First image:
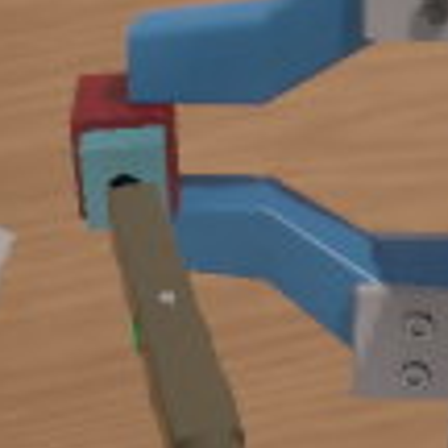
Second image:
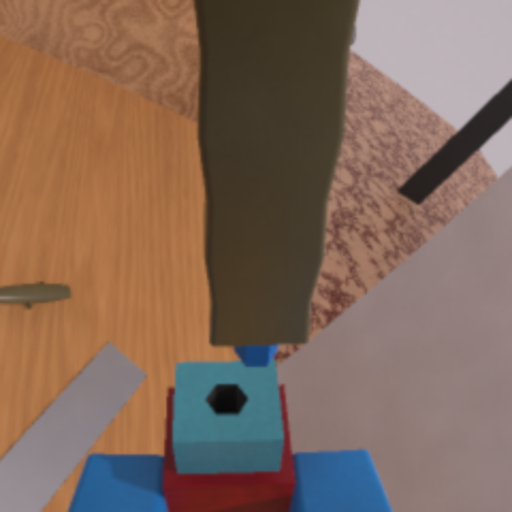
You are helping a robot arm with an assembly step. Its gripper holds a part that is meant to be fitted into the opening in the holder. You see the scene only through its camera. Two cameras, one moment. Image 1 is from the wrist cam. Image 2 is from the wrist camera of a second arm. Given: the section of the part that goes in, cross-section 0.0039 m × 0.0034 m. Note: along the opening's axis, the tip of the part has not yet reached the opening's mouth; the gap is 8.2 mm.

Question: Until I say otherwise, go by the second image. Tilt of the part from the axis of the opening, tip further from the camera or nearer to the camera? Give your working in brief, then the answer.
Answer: If it were straight, the part would be seen about 41° from end-on
It's seen about 33° from end-on
Its tail end leans 41 - 33 = 8° nearer to the camera, so its tip points further from the camera
=> Further
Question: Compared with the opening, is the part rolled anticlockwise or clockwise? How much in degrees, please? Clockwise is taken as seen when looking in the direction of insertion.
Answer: 0°
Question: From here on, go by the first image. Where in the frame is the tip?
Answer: (129, 198)
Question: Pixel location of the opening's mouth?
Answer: (125, 189)
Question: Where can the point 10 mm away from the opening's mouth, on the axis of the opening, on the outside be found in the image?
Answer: (123, 226)
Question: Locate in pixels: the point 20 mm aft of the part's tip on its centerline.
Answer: (154, 285)
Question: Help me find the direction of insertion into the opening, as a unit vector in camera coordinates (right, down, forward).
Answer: [-0.14, -0.56, 0.81]
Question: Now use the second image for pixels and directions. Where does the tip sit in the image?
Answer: (255, 351)
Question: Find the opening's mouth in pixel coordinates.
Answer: (226, 399)
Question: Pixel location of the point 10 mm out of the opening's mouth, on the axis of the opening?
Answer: (226, 331)
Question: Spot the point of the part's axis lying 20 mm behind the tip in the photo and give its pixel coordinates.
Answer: (265, 173)
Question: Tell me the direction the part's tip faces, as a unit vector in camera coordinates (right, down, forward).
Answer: [0.01, 0.63, 0.78]
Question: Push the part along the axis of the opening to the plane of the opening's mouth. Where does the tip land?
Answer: (253, 405)
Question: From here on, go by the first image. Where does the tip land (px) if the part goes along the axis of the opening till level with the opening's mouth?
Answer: (130, 169)
